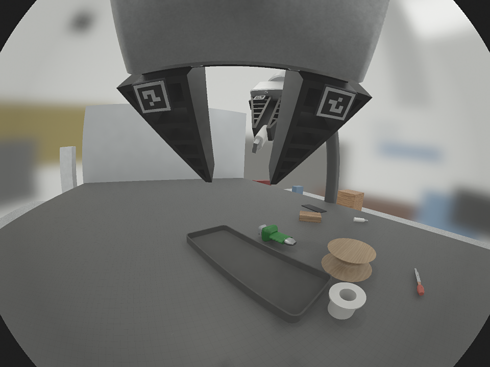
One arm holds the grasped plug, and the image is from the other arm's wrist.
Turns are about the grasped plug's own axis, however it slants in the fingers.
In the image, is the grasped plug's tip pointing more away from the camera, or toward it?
toward
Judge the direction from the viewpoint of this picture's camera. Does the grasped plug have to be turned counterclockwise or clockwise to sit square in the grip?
counterclockwise
